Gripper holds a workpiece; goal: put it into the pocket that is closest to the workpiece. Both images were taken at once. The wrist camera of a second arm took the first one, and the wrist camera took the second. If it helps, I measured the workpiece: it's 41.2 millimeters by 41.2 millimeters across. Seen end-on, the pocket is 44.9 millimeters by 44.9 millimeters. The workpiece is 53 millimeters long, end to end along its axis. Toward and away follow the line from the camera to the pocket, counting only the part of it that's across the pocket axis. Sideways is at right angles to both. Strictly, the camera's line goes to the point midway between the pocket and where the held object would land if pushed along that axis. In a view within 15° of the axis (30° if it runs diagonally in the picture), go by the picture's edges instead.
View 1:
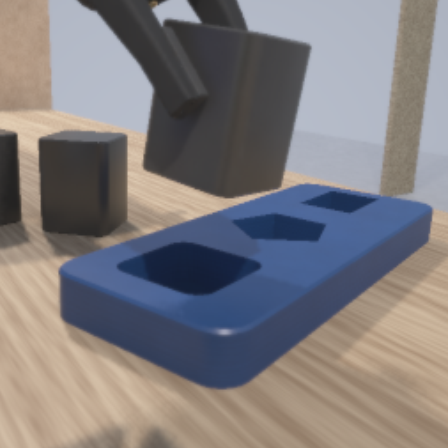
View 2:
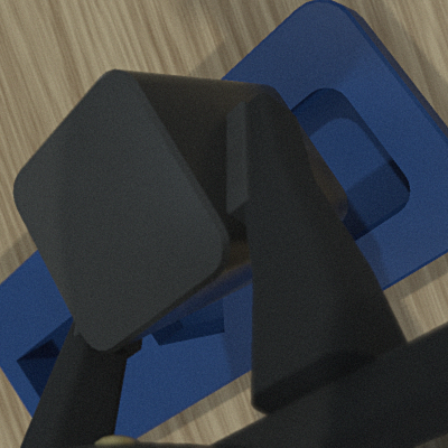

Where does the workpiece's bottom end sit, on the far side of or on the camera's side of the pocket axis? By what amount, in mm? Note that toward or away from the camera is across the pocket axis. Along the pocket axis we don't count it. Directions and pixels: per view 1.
1.5 mm to the camera's side
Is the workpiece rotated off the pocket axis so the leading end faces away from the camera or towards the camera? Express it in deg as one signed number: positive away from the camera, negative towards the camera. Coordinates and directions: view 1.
+1
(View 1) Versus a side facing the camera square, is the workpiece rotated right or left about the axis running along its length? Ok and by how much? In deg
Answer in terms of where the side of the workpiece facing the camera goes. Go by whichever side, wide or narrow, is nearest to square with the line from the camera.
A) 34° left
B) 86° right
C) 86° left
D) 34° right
A
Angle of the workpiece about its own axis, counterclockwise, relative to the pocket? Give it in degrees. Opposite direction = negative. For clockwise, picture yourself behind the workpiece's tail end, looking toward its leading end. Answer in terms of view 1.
0
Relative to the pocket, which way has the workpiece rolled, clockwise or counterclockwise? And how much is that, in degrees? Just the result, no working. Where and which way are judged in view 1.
0°
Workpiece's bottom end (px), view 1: [212, 178]
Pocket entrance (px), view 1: [190, 265]
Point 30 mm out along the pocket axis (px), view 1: [192, 190]
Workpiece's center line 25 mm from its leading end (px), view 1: [224, 111]
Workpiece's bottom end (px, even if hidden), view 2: [254, 186]
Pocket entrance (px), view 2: [318, 178]
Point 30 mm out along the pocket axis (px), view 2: [285, 196]
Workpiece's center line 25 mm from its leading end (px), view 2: [197, 198]
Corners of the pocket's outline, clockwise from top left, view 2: [227, 162], [330, 76], [421, 197], [306, 273]
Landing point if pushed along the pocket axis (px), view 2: [297, 167]
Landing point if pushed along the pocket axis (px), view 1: [209, 267]
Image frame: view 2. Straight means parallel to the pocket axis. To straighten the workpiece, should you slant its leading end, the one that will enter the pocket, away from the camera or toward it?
away
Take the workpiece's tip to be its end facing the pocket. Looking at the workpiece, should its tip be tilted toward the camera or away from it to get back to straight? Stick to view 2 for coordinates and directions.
away
